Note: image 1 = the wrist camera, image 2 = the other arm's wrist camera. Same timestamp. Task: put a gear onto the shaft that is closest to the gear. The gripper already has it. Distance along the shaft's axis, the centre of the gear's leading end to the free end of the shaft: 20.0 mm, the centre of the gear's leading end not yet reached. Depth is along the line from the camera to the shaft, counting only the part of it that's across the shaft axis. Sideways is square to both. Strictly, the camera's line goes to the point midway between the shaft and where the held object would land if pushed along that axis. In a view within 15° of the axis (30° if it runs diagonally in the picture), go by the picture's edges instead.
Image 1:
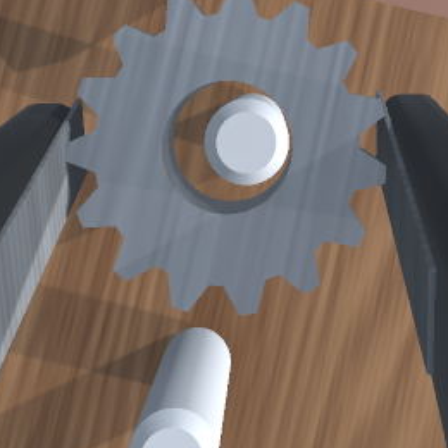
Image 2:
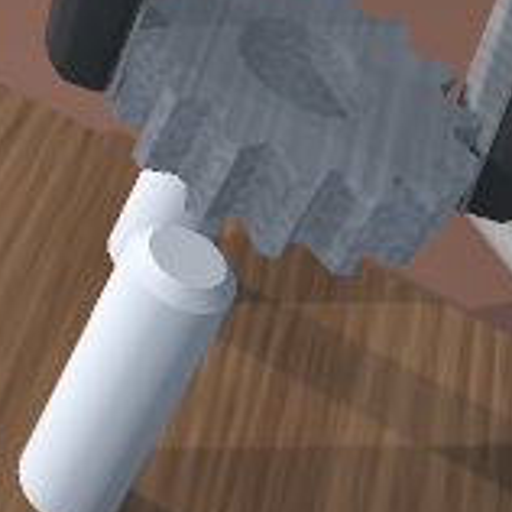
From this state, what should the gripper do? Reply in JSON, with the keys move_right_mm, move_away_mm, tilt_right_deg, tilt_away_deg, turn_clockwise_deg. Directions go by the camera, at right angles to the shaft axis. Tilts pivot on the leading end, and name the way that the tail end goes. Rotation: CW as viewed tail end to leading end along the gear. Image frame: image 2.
{"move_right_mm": -1.6, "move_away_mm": 1.4, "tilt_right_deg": -1, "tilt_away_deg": 0, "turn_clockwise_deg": 0}
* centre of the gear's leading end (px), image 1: [232, 139]
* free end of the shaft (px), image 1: [246, 142]
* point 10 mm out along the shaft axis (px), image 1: [244, 148]
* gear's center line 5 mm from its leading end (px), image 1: [229, 143]
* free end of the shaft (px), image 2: [187, 256]
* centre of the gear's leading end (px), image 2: [269, 136]
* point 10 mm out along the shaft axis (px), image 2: [221, 190]
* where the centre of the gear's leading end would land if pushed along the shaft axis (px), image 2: [197, 271]
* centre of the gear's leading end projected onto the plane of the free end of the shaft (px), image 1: [238, 129]
